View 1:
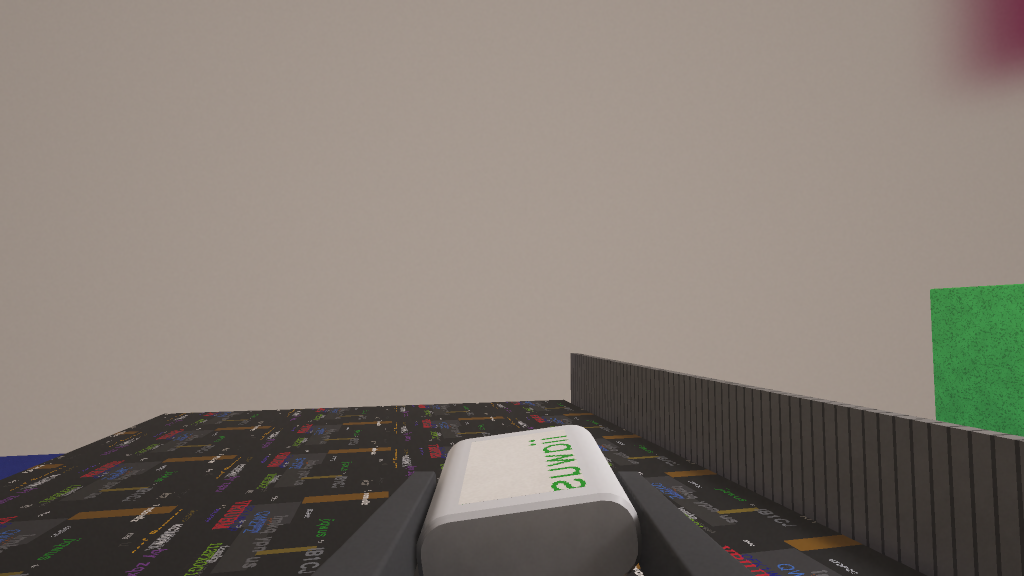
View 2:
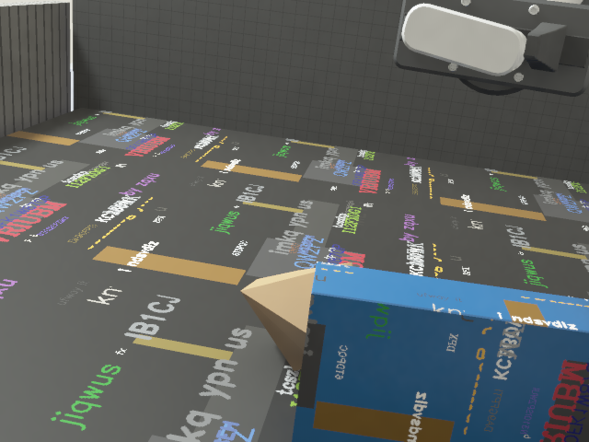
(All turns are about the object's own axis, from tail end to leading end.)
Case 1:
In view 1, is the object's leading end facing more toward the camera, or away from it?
Away

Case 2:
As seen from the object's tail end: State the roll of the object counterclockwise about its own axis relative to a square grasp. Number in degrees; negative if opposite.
8

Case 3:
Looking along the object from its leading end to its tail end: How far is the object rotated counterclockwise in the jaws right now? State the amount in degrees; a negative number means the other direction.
-8
